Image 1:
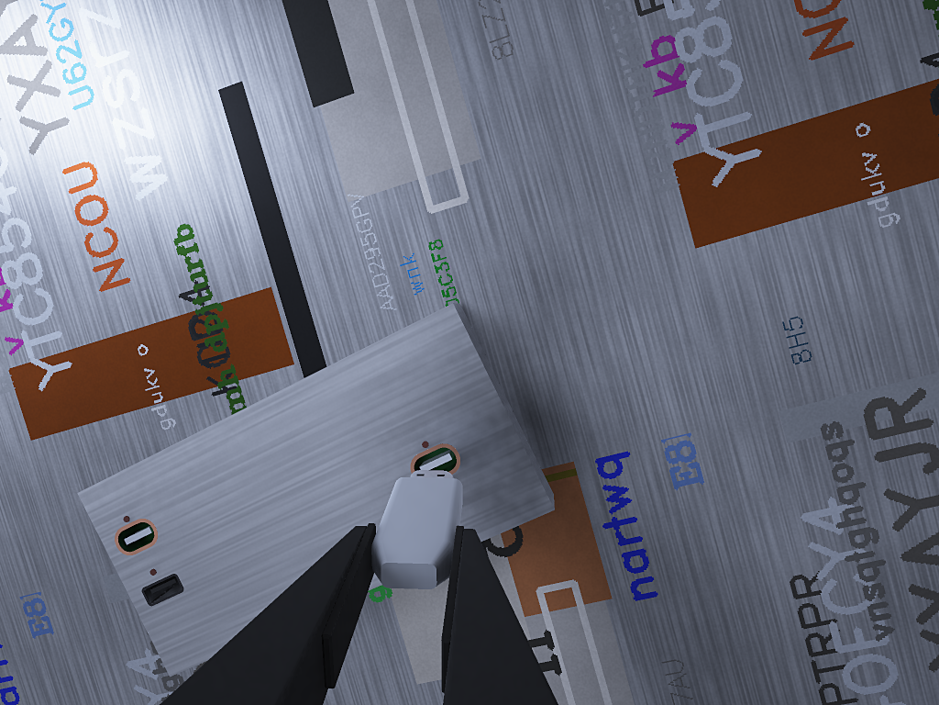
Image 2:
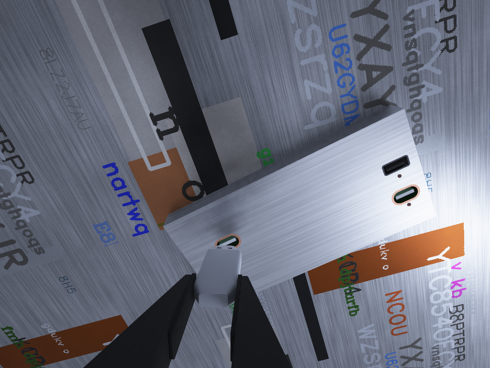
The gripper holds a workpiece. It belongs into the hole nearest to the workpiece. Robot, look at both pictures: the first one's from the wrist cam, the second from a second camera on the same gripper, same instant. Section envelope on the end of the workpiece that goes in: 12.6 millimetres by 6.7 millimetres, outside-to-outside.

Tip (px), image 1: x=432, y=481
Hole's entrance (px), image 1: x=435, y=464
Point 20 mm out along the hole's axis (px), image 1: x=420, y=485
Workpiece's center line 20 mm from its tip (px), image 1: x=422, y=518
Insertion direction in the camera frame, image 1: [0.12, -0.08, 0.99]
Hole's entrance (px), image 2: x=227, y=243
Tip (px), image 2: x=225, y=251
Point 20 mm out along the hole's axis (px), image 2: x=227, y=266
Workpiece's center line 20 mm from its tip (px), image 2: x=220, y=270
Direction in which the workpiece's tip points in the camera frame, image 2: [0.04, -0.23, 0.97]
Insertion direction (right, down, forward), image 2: [-0.04, -0.37, 0.93]
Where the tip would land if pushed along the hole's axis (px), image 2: x=225, y=240
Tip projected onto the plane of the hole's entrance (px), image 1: x=438, y=470
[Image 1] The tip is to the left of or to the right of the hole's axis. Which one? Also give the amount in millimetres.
1 mm right
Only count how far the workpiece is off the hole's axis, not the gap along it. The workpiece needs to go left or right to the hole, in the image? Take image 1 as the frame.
Left
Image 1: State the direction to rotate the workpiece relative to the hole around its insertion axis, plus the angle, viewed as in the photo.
counterclockwise, 27°
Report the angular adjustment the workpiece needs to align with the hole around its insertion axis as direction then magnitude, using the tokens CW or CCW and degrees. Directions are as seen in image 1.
CCW 27
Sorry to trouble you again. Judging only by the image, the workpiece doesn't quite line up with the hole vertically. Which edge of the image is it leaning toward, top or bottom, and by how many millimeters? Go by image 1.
Bottom, 2 mm
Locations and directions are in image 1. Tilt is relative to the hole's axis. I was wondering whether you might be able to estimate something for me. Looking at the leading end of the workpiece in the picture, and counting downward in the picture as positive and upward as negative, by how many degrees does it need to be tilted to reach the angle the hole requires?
+9°
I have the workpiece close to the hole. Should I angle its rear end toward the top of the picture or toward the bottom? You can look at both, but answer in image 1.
Top
